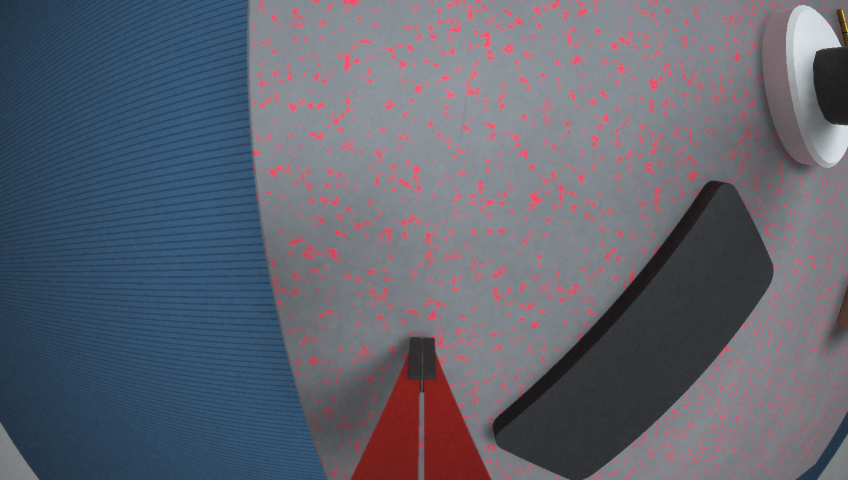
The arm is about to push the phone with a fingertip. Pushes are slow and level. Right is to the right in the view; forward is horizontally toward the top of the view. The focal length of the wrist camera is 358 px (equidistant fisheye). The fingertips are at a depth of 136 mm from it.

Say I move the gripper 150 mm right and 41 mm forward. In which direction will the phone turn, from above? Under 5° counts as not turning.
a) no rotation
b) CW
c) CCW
b

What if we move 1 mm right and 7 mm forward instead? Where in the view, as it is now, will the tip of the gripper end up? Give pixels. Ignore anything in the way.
[425, 328]

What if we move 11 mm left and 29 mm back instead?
[397, 400]
